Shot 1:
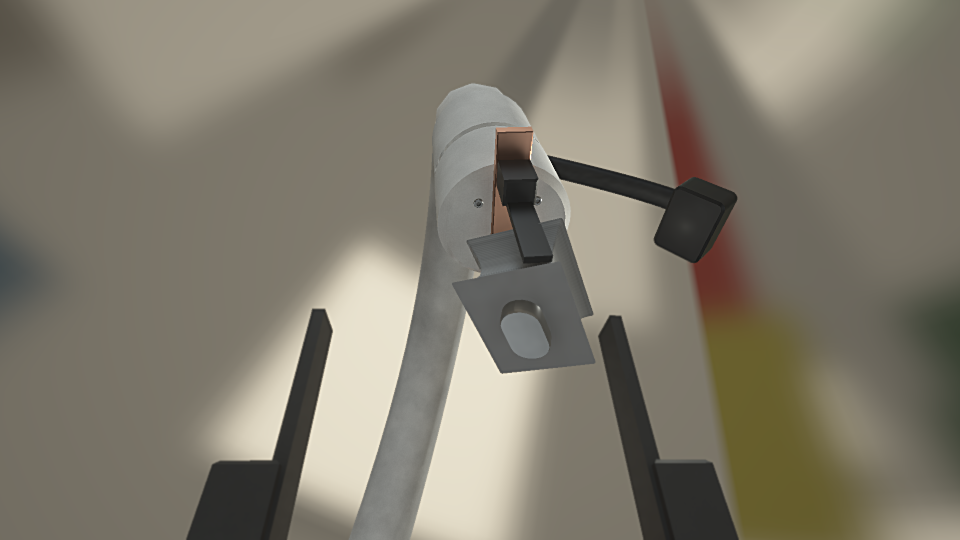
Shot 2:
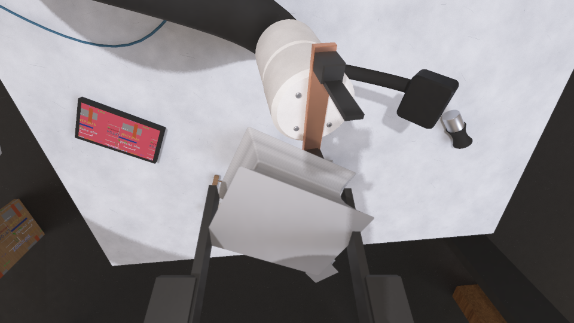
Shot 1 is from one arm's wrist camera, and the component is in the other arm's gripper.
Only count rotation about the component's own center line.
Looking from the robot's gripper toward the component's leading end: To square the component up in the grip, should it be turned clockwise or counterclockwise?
counterclockwise

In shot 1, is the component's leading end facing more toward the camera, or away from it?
toward

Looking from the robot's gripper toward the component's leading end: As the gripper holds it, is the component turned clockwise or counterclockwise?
clockwise

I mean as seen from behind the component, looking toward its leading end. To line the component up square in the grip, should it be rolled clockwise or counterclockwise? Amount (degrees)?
23.5 degrees counterclockwise
